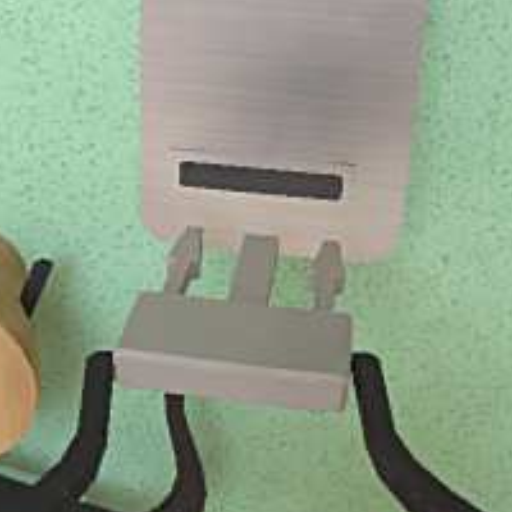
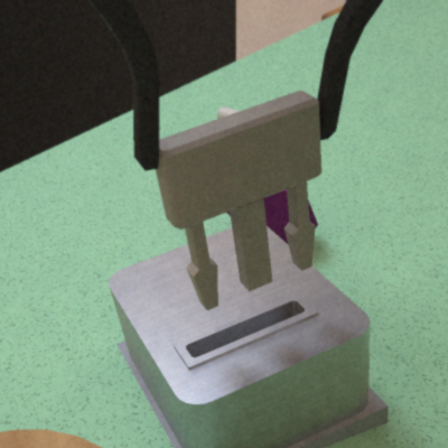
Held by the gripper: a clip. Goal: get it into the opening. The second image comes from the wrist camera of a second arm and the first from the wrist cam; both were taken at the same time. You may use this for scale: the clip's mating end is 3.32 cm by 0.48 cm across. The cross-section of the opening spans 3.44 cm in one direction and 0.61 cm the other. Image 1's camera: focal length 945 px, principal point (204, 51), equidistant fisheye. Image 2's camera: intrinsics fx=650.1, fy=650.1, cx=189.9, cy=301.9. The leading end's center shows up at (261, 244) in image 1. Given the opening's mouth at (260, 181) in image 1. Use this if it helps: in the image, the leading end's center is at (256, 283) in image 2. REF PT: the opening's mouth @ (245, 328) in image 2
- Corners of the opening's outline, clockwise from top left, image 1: (179, 160), (344, 175), (341, 201), (178, 186)
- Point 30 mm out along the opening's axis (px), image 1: (242, 254)
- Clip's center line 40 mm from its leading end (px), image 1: (231, 372)
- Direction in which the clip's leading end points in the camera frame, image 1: [0.17, -0.33, 0.93]
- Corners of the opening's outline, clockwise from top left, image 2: (184, 345), (295, 299), (306, 310), (193, 359)
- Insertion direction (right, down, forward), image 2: [0.16, 0.78, 0.61]
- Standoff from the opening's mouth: 17.4 mm
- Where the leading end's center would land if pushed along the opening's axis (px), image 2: (262, 335)
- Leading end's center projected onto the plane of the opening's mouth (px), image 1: (270, 203)
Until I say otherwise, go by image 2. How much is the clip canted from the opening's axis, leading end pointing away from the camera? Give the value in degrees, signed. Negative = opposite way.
1
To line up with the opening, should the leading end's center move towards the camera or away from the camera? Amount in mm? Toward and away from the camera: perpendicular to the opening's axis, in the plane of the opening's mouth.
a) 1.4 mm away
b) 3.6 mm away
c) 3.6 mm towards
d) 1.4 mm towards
b
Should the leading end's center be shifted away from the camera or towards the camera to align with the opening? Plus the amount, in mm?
Away, 3.6 mm
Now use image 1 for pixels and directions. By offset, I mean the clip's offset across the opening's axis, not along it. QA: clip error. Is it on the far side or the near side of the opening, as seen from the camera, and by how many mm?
Far side, 4.6 mm
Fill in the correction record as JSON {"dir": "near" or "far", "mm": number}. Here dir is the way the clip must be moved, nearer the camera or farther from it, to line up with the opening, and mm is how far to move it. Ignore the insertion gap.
{"dir": "near", "mm": 4.6}
